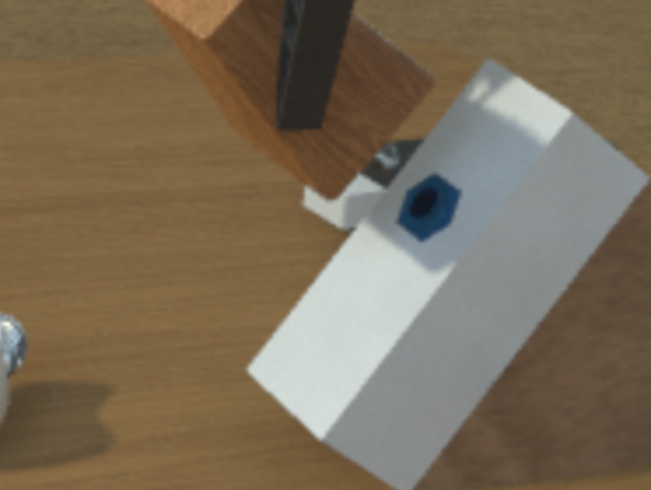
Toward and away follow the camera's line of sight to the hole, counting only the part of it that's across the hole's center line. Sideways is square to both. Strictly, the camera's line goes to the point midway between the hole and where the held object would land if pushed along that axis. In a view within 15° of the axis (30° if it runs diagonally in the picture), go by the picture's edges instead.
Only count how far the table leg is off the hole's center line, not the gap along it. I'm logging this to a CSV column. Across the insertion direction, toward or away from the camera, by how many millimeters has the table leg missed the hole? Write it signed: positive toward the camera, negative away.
-9.3
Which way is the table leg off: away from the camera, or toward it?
away
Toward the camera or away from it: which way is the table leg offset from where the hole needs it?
Away
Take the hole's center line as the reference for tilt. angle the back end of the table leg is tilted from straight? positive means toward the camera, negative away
+15.0°
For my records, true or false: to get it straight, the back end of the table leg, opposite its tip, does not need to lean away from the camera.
False
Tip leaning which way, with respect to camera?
Away from the camera.
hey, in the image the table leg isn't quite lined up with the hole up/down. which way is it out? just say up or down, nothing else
up
